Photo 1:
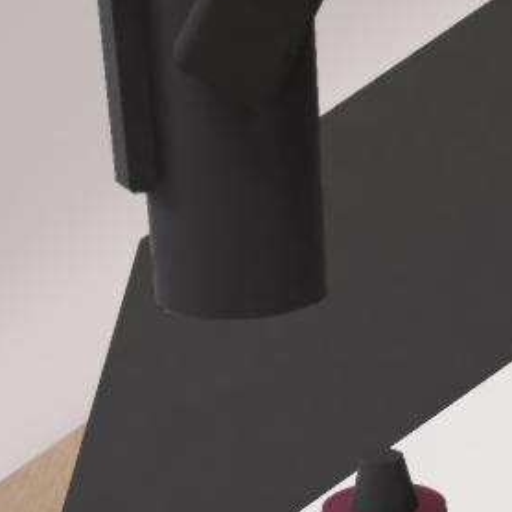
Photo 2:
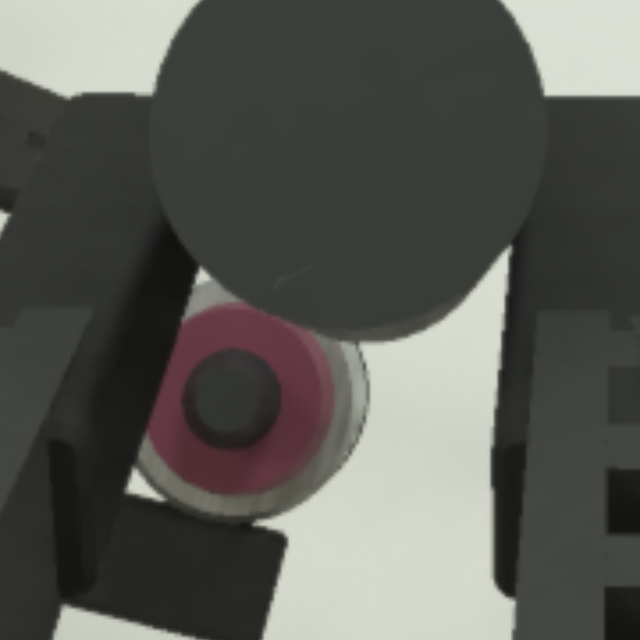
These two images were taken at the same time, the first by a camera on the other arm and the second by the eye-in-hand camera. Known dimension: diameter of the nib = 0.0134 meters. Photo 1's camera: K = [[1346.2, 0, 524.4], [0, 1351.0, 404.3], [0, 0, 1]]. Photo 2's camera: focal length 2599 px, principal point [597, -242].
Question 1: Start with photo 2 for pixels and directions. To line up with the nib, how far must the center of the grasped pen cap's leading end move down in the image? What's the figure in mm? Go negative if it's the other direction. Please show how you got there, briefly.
Leading end at [369, 209], nib at [226, 400]
Gap along the axis ≈ 13.7 mm
Pushed straight on, it lands at [372, 221]
Its miss has a component of 178.7 px up in the image
Scale that way ≈ 15.47 px/mm
Offset = 178.7 / 15.47 = 11.6 mm
So: 11.6
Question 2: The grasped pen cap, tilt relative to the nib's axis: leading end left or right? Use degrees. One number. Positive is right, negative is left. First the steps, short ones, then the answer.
Leading end at [369, 209]
50 mm back along its center line: [352, 139]
If it were straight, that would be at [352, 139]
The difference has a component of 0.0 px right
At about 23.4 px/mm, that's 0.0 / 23.4 = 0.0 mm
Its tail end leans asin(0.0 / 50) = 0° that way
So: 0
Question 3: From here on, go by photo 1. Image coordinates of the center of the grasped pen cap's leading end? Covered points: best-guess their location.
[243, 297]
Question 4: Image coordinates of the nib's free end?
[382, 455]
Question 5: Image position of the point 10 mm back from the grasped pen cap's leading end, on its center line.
[235, 193]
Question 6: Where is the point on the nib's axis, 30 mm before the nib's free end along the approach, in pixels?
[370, 135]
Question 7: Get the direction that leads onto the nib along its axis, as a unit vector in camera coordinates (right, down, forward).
[0.00, 0.94, 0.33]
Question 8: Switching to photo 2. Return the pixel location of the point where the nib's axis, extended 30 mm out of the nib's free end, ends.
[189, 406]
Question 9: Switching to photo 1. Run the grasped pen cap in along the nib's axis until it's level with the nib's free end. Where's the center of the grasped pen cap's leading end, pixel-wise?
[252, 432]
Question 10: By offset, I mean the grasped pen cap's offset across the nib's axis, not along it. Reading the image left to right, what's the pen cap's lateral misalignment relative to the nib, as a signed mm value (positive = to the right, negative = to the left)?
-12.3 mm
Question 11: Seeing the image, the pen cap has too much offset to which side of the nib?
The left
